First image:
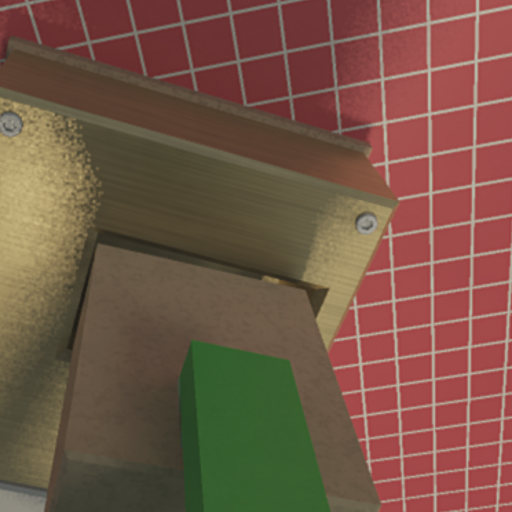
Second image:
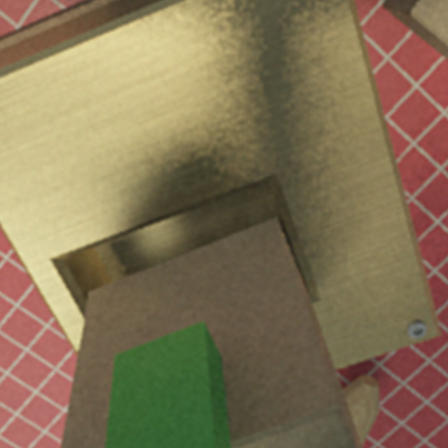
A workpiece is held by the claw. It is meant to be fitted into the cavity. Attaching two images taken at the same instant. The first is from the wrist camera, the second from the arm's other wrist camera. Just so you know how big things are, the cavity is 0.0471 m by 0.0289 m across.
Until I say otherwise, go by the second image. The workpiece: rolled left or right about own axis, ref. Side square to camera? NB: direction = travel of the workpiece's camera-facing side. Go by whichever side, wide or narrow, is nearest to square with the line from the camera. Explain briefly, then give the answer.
Across its leading end, its midline runs from (117, 331) to (292, 264)
Square to the camera, that would run from (108, 307) to (297, 290)
So it's rolled about 18° left
=> Left
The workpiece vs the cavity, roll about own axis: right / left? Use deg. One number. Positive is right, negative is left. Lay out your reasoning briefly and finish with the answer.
Across its leading end, its midline runs from (117, 331) to (292, 264)
Matched to the cavity, that would run from (116, 329) to (293, 266)
So it's rolled about 2° left
=> -2
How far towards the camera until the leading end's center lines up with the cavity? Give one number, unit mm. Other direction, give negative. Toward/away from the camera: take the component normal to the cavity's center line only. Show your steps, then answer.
The second image: leading end at (203, 298), cavity at (189, 280)
The first image: leading end at (187, 316), cavity at (189, 324)
Let g be the gap along the axis, d the offset away from the second image's camera, and s the offset to the right in the second image
s ≈ 2.8 mm
In the second image it looks 4.3 mm out along the axis: 0.5 g + 0.86 d - 0.02 s = 4.3
In the first image it looks -1.6 mm out along the axis: 0.54 g - 0.66 d - 0.52 s = -1.6
Solving: g = 3.5 mm, d = 3.1 mm
=> 3.1
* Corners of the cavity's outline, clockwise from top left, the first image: (97, 237), (317, 293), (270, 400), (65, 354)
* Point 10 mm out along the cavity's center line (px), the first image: (191, 351)
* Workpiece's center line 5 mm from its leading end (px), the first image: (188, 329)
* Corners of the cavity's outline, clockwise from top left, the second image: (61, 263), (270, 185), (310, 296), (118, 363)
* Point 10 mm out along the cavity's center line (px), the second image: (190, 304)
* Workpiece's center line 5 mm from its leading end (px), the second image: (204, 311)
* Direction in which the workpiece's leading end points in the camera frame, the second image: [-0.05, -0.49, 0.87]
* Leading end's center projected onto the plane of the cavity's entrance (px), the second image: (202, 290)
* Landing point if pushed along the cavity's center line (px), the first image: (187, 308)
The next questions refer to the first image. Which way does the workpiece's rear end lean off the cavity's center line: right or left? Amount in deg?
0°
